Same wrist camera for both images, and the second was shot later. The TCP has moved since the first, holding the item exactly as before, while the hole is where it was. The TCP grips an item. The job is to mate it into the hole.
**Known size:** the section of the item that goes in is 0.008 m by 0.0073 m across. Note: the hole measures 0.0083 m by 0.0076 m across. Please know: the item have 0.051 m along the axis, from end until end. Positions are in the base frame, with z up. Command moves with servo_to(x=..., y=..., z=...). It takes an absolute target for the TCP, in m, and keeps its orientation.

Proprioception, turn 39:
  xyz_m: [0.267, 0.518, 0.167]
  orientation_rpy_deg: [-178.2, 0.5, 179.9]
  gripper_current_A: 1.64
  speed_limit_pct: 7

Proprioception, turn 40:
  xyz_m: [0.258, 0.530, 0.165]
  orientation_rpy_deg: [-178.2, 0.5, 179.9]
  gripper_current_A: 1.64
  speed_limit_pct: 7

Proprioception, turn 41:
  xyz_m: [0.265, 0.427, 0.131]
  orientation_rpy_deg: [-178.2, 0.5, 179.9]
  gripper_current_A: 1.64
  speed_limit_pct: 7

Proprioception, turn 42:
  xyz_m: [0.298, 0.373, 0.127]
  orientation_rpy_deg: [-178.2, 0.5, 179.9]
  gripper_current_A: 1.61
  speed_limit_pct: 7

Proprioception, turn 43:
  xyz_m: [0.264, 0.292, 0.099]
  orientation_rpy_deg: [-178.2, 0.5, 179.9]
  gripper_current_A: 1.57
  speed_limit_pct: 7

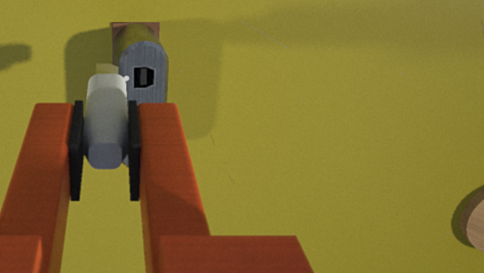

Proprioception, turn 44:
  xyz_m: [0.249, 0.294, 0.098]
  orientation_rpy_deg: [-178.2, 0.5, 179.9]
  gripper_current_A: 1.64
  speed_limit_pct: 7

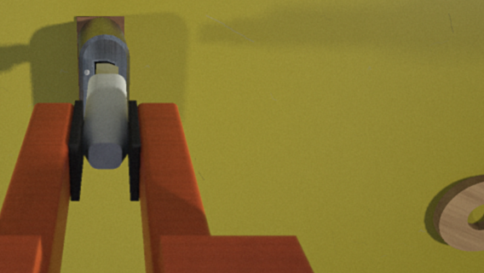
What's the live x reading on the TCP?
0.249 m
